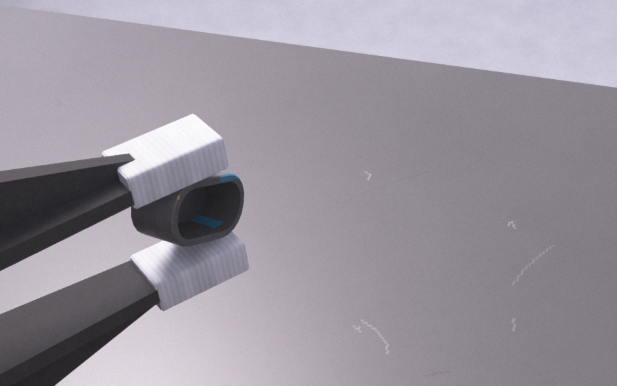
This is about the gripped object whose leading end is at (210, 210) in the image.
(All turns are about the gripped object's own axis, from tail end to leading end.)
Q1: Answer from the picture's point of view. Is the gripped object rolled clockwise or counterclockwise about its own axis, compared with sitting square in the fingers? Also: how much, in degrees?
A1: Clockwise, 26°
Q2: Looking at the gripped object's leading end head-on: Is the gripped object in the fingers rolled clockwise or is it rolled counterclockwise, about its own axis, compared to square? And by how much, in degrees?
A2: Clockwise, 26°
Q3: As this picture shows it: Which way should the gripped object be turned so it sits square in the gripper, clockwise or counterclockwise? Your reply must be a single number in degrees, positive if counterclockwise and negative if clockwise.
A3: 26
